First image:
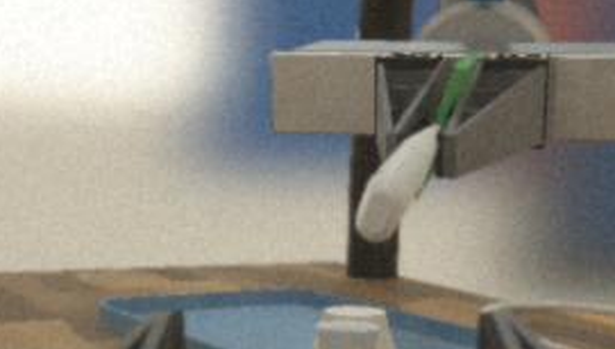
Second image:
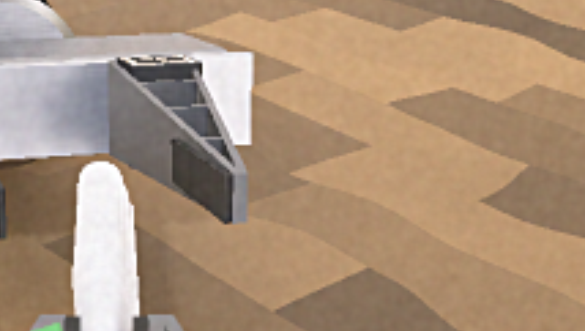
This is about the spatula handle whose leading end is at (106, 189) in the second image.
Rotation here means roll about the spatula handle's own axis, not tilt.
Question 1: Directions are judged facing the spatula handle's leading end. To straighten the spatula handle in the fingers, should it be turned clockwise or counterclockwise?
counterclockwise

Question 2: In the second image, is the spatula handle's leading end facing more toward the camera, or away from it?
away
